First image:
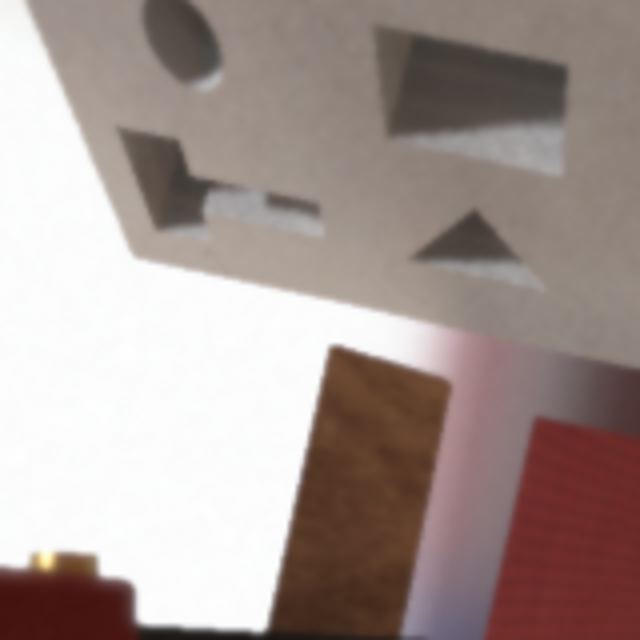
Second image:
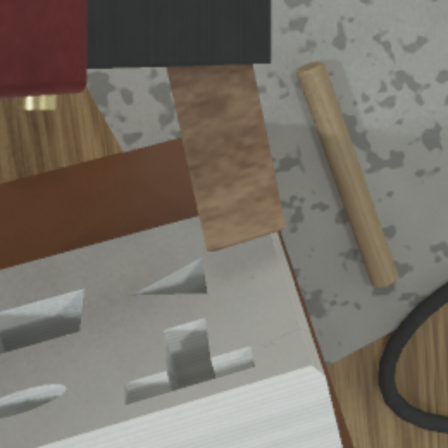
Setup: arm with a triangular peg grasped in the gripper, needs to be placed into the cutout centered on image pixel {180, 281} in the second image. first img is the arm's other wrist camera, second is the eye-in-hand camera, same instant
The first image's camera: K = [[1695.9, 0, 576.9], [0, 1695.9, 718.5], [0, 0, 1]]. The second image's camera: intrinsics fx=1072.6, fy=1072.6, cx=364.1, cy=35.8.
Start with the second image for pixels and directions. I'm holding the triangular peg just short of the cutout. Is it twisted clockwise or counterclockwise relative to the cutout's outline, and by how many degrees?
Counterclockwise, 40 degrees.
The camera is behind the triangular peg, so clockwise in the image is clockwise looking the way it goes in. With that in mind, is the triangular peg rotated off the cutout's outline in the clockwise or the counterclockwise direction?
It's rotated off in the counterclockwise direction.
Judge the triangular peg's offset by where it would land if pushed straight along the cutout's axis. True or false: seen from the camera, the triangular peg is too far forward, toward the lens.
True
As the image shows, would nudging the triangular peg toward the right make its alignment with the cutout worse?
Yes
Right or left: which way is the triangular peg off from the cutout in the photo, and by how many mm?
Right, 11.3 mm
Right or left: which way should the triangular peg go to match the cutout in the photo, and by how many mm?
Left, 11.3 mm
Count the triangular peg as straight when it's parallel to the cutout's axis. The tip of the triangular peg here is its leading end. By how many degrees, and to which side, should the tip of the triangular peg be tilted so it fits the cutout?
2° to the right
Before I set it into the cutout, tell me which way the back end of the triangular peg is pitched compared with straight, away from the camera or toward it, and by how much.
Away from the camera by 2°
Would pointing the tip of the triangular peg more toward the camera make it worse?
Yes
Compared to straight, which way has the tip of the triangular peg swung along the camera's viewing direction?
Toward the camera
